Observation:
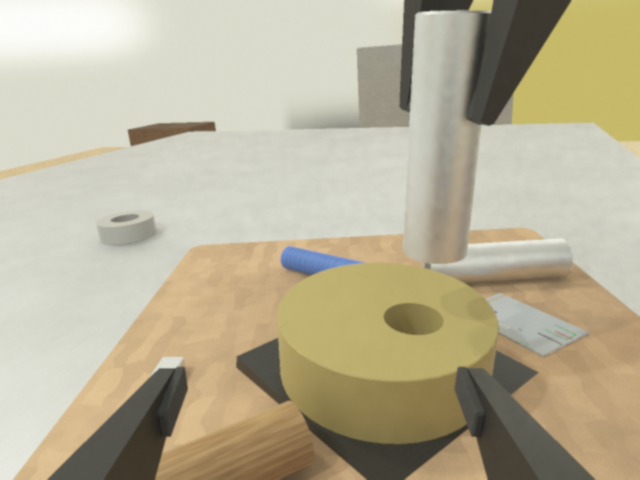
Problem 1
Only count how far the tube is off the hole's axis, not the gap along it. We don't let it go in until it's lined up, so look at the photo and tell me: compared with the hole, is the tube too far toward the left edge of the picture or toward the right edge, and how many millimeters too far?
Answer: Toward the right edge, 6.4 mm

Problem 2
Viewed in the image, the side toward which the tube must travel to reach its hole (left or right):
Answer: Left

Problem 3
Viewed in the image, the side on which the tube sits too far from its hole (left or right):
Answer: Right
